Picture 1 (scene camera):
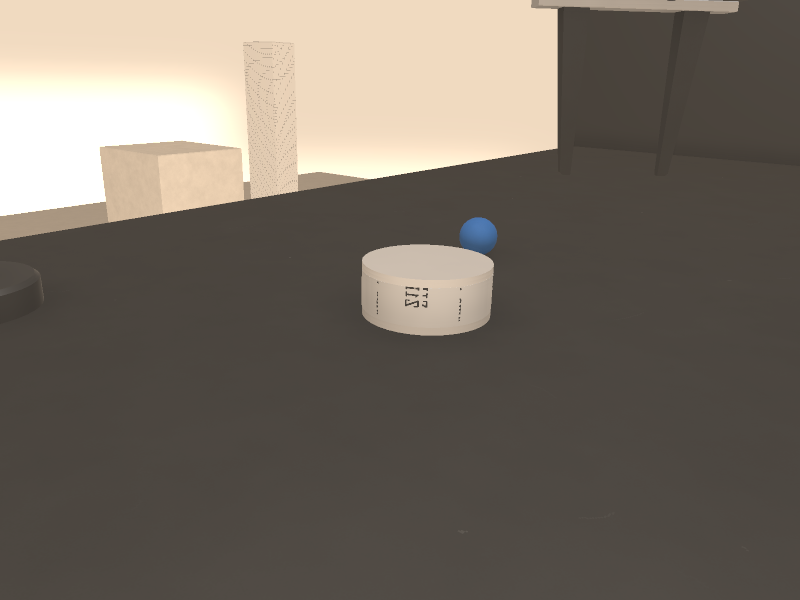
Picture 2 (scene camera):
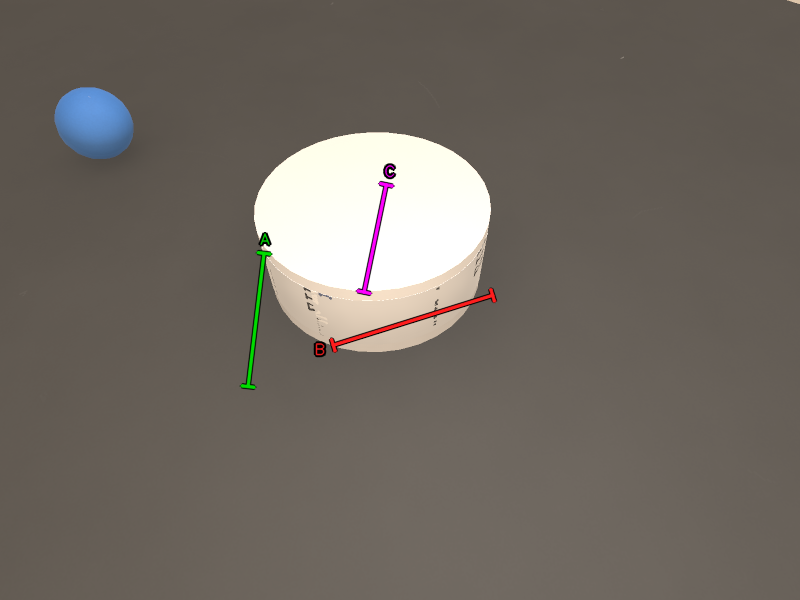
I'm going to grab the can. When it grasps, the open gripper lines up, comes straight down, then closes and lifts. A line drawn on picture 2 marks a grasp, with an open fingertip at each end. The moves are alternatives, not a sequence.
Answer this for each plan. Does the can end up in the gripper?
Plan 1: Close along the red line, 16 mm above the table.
No.
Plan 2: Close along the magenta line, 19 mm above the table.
No.
